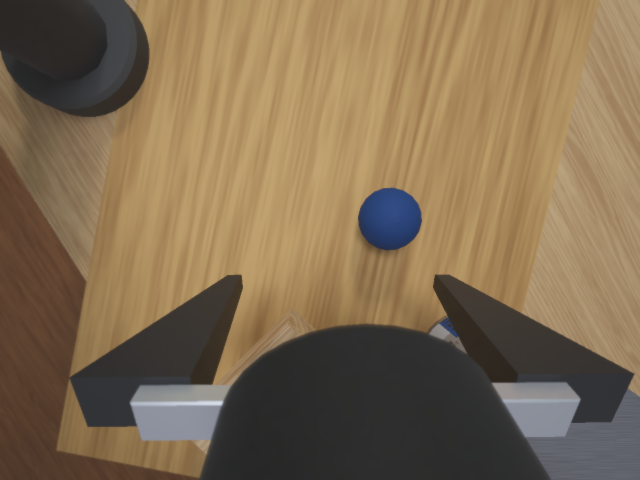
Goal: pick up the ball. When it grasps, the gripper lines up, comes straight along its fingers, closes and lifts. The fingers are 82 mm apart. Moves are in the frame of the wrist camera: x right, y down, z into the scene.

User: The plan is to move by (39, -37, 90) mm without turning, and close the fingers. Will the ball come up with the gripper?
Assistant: Yes

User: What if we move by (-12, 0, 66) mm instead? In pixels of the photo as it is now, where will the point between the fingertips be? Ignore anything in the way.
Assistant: (313, 268)

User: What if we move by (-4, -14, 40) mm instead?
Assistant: (327, 247)

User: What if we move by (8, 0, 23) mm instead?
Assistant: (351, 275)

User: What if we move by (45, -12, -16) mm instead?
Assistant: (458, 254)
